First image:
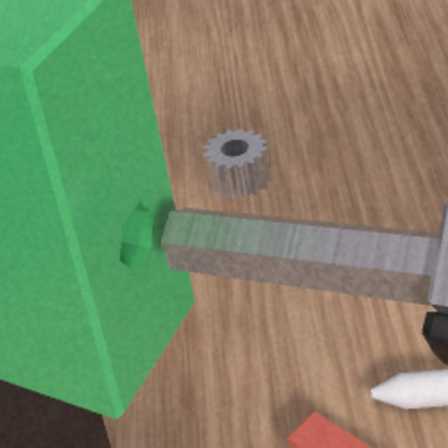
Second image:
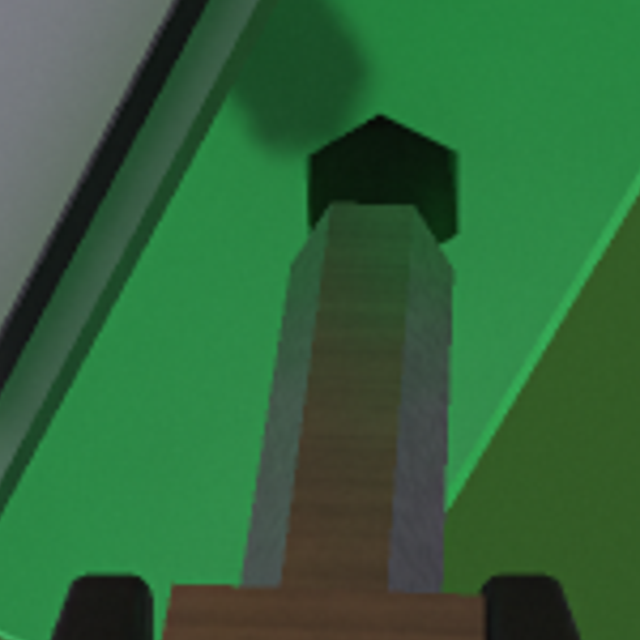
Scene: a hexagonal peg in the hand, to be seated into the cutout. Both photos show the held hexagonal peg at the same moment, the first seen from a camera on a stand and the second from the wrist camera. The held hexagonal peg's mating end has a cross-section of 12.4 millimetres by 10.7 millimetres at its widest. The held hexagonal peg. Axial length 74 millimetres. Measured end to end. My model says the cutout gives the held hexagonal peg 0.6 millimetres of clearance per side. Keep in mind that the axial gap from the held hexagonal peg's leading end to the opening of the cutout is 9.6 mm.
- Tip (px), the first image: [178, 238]
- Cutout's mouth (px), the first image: [137, 236]
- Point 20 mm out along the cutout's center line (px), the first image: [230, 259]
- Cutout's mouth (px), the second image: [382, 196]
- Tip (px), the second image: [372, 266]
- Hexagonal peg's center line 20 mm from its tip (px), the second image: [358, 409]
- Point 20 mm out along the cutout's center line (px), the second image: [388, 294]
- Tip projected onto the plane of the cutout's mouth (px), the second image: [370, 220]
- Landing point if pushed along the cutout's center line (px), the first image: [134, 227]
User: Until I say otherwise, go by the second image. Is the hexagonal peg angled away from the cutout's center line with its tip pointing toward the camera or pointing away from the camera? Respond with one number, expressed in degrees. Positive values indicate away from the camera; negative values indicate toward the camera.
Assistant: -7
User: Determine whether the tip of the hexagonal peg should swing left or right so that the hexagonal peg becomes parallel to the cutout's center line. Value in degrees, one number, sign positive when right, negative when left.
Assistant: -4
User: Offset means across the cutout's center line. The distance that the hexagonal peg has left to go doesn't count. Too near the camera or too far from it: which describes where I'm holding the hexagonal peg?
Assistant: Too far from it.
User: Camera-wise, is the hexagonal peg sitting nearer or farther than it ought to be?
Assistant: farther
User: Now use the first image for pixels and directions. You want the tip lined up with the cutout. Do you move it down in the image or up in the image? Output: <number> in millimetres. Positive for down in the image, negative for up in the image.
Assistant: +2
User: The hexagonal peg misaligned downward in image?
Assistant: No
